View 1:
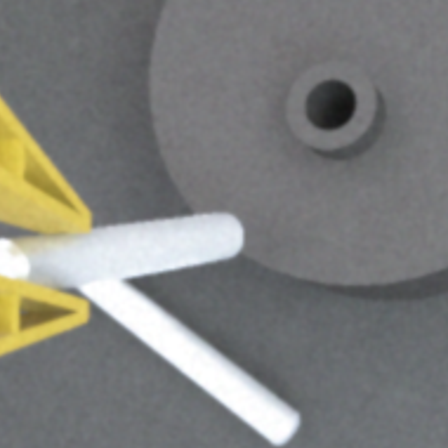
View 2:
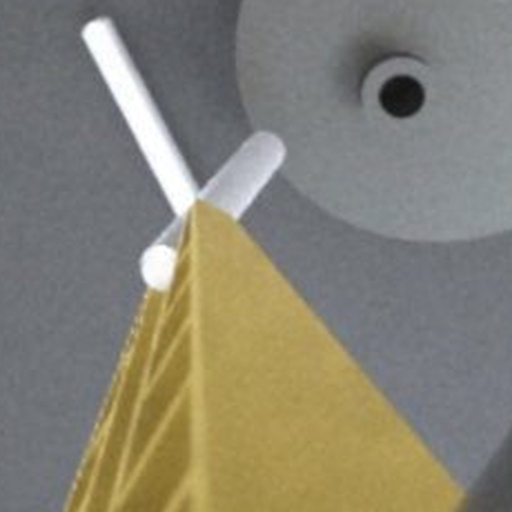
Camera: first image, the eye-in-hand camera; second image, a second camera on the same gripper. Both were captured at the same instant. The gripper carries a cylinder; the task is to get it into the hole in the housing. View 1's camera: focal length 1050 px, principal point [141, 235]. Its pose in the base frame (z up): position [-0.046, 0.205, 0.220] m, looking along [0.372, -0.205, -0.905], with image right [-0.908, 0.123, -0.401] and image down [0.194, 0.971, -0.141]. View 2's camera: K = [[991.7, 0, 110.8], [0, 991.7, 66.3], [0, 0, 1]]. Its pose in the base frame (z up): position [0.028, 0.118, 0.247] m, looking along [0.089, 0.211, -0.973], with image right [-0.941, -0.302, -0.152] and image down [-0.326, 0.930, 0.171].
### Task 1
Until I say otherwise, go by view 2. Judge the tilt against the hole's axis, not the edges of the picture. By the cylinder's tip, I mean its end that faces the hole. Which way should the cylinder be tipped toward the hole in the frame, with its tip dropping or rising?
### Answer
dropping
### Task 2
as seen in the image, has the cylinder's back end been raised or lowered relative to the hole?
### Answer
it's been lowered.
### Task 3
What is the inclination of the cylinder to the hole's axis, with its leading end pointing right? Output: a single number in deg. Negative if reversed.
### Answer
16
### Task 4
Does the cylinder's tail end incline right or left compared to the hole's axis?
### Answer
left
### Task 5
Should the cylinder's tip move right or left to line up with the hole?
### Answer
right
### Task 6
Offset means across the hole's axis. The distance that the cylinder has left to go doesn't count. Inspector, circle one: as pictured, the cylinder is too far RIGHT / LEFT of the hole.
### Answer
Left
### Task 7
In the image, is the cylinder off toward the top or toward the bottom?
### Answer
Bottom
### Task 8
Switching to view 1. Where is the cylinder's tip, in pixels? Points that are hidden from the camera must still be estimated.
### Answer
[226, 235]
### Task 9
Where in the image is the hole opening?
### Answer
[330, 105]
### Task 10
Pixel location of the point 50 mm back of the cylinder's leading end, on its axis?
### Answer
[48, 263]
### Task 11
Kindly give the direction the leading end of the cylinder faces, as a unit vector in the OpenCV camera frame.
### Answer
[0.57, -0.08, 0.82]
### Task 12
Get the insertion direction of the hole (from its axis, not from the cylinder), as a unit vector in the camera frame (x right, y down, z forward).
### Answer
[0.40, 0.14, 0.91]
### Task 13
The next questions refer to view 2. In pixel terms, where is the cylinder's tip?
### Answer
[266, 148]
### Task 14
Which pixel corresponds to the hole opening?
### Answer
[401, 96]
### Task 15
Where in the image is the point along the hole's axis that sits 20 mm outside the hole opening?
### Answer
[416, 118]
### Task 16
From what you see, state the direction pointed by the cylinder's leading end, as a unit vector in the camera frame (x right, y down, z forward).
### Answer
[0.41, -0.25, 0.88]
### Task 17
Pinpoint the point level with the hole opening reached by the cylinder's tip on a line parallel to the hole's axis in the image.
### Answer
[266, 146]
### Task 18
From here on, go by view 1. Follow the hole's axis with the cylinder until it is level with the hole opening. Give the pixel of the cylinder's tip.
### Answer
[228, 235]
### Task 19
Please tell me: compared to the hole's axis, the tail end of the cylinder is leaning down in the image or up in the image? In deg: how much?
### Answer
down, 12°
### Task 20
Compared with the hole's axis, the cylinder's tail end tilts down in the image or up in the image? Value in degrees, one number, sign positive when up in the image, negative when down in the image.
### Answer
-12
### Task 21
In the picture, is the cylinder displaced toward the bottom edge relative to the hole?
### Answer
Yes
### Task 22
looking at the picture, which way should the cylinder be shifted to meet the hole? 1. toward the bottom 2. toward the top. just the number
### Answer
2
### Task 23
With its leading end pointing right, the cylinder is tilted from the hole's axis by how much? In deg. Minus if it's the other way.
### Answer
12
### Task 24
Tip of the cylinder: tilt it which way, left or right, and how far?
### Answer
12° to the left
